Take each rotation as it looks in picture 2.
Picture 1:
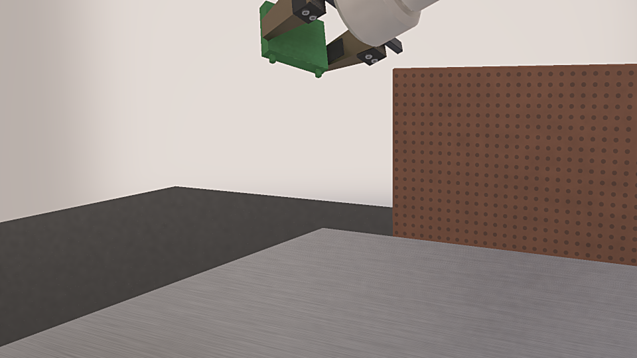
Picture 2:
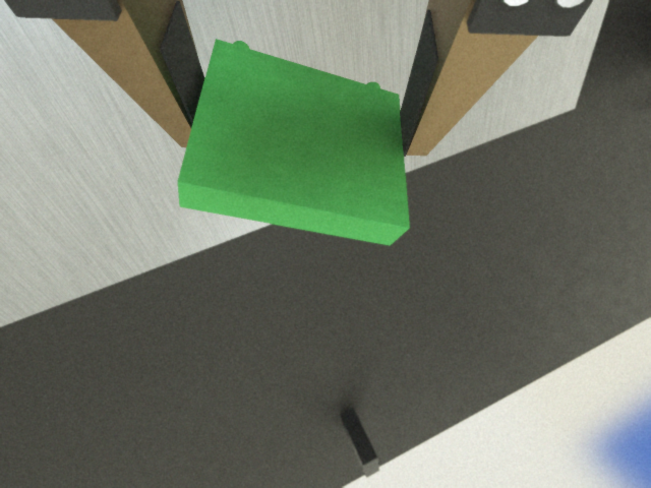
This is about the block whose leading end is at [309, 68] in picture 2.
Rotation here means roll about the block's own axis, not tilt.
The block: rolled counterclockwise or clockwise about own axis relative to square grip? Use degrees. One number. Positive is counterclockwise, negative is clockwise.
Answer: -17
